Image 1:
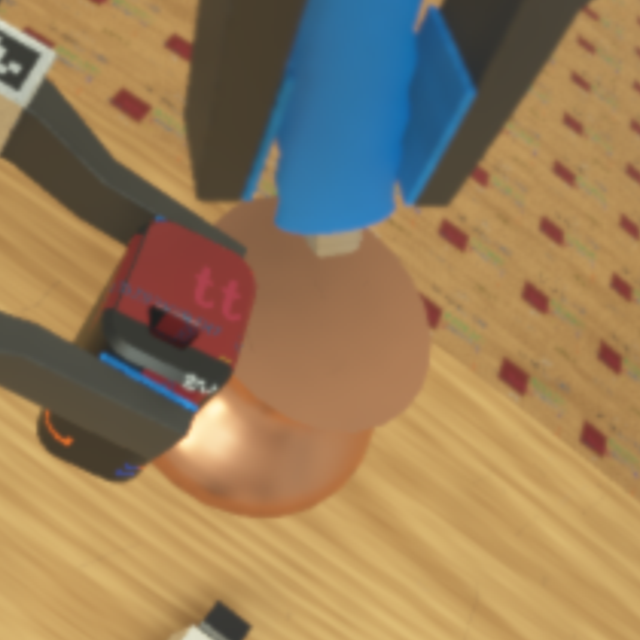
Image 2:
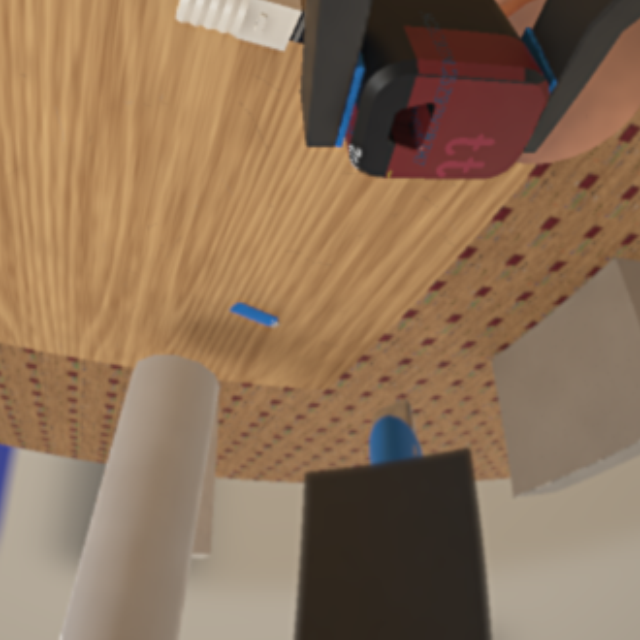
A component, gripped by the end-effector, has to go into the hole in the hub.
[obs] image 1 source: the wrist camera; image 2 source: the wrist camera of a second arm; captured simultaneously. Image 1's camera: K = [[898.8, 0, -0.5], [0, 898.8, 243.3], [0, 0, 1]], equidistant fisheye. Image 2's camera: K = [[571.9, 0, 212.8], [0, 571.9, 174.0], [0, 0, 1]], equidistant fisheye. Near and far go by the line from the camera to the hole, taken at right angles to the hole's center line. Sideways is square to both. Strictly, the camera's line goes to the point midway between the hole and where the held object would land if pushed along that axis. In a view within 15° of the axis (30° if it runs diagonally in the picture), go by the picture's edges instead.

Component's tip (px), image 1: (332, 242)
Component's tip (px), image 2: (393, 420)
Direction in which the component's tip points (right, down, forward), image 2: [0.18, -0.39, 0.91]
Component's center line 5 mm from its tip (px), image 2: (396, 452)
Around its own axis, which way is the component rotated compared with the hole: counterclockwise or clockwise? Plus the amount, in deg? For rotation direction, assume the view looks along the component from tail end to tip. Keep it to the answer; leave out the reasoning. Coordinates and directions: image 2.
22° counterclockwise
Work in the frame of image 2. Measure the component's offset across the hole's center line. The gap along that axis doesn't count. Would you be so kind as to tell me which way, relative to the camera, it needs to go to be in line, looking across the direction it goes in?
Toward the camera
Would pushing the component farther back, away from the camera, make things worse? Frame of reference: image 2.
Yes
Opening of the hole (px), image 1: (172, 327)
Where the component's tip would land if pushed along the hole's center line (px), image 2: (353, 166)
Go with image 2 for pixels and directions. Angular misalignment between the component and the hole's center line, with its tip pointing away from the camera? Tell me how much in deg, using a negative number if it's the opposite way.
26
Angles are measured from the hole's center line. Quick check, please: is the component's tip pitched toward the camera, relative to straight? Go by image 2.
No
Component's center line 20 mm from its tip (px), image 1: (341, 134)
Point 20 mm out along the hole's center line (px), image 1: (222, 259)
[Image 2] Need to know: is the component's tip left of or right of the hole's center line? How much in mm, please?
10.0 mm left
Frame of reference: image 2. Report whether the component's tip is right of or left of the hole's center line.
Left
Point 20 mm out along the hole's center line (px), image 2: (444, 240)
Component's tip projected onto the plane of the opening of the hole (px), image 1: (207, 386)
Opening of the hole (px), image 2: (411, 127)
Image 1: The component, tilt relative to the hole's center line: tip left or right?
Right
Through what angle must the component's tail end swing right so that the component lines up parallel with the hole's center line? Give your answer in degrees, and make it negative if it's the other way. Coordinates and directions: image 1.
20
